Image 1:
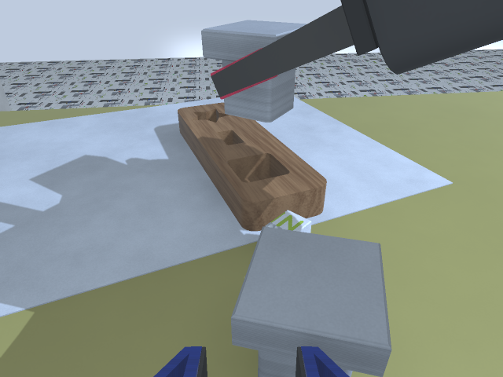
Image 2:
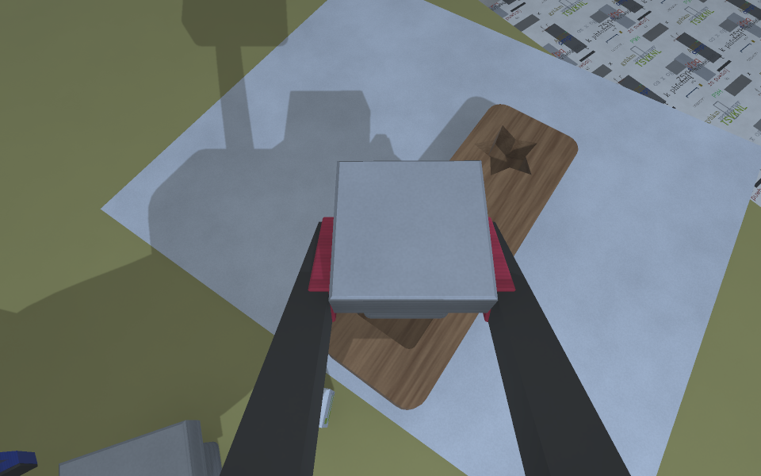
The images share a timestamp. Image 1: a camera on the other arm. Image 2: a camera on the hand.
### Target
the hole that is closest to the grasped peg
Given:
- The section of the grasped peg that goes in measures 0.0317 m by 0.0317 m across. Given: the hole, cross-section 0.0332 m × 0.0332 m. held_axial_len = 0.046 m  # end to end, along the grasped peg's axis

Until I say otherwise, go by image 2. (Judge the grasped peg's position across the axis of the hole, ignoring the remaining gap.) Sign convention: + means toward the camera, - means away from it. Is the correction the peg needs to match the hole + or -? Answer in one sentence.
The correction is -.
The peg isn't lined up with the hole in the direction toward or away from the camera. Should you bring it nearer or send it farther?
Farther
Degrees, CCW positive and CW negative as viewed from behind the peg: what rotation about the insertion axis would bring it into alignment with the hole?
-35°
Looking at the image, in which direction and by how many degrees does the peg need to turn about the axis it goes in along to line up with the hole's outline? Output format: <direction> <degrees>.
clockwise 35
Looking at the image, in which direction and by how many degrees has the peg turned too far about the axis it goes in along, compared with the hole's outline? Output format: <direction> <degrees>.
counterclockwise 35
